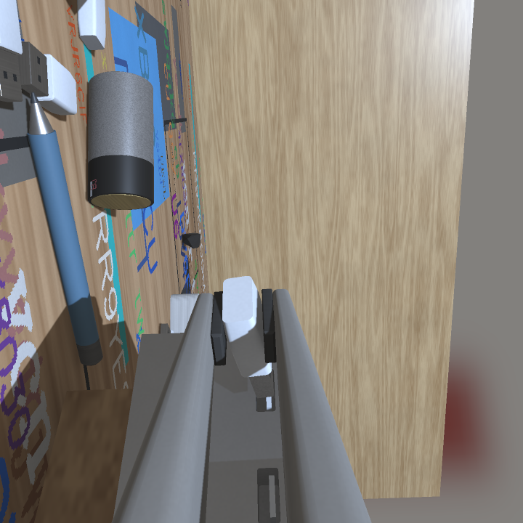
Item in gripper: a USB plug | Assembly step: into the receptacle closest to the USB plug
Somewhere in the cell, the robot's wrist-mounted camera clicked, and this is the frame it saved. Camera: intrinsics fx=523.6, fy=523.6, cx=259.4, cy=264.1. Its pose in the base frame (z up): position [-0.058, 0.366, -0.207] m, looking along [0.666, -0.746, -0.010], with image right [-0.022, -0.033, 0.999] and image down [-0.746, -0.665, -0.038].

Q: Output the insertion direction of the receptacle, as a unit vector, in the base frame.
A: [0.00, -1.00, 0.00]

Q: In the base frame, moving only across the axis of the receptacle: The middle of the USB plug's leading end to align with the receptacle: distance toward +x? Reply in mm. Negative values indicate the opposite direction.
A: -0.1

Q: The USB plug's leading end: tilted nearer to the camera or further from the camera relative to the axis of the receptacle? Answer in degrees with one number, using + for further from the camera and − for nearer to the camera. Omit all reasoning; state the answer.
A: -1

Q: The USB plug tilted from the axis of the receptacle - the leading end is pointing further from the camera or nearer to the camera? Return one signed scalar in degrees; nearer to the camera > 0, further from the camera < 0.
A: 1

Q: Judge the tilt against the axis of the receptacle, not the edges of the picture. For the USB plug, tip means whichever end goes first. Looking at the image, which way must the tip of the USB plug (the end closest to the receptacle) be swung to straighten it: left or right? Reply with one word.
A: left

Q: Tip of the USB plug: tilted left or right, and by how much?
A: Right by 9°

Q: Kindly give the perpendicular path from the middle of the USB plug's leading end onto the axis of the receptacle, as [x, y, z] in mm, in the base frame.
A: [-0.1, 0.0, 0.0]

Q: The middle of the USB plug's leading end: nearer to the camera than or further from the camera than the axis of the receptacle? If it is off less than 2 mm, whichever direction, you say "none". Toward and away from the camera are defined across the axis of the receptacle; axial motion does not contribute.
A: none

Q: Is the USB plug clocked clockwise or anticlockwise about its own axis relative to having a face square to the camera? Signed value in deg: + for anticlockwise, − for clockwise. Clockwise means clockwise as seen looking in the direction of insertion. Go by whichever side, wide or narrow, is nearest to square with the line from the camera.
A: -14
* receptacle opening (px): (265, 389)
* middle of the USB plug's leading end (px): (264, 377)
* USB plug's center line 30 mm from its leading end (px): (240, 307)
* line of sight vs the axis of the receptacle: 28 degrees
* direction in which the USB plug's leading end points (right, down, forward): [0.18, 0.67, 0.72]
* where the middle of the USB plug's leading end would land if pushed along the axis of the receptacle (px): (265, 389)
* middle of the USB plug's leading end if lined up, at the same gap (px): (264, 377)
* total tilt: 9 degrees
